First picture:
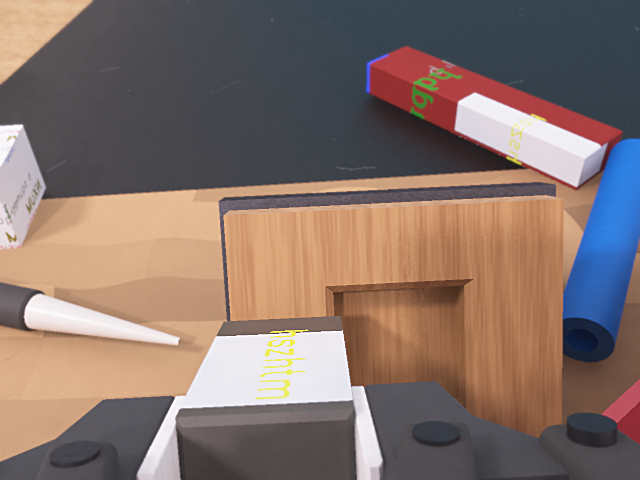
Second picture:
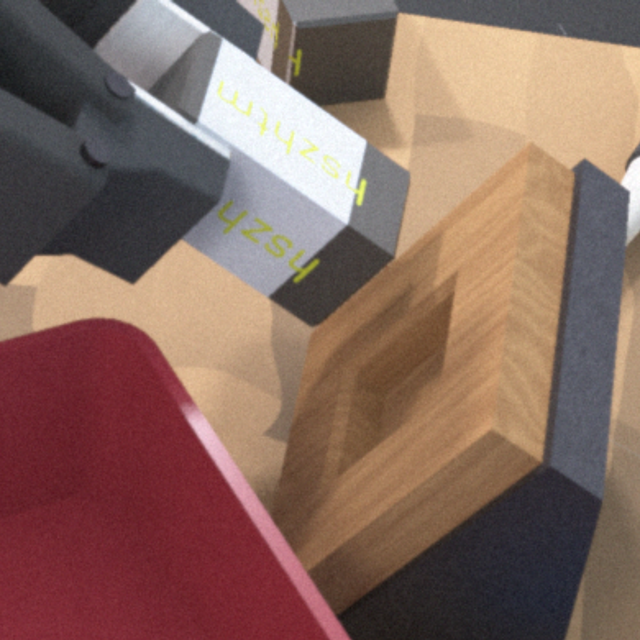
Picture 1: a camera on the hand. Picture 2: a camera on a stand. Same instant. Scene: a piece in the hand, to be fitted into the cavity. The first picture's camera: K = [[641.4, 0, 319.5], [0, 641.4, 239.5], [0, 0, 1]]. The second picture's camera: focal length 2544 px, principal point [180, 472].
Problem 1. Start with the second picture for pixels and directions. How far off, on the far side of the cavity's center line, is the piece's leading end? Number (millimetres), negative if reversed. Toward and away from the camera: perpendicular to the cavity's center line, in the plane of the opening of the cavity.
16.9

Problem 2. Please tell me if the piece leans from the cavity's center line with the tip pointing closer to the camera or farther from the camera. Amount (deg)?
closer, 1°

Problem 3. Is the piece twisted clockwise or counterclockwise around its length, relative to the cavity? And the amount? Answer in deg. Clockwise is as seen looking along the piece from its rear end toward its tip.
0°
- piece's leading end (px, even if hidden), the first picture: [285, 372]
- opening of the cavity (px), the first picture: [401, 354]
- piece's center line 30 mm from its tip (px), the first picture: [275, 453]
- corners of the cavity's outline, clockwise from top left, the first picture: [333, 294], [466, 287], [467, 413], [339, 420]
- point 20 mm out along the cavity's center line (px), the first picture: [419, 394]
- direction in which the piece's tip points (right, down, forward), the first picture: [-0.01, -0.15, 0.99]
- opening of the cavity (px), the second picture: [388, 381]
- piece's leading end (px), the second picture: [365, 253]
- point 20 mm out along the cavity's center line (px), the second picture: [285, 312]
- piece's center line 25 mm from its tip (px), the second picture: [239, 165]
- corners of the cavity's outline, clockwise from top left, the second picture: [348, 367], [450, 281], [432, 395], [327, 480]
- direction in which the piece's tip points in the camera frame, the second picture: [0.80, 0.51, 0.30]
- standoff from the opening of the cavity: 8.8 mm
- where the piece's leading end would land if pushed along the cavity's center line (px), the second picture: [409, 283]
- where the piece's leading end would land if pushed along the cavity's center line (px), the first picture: [287, 356]
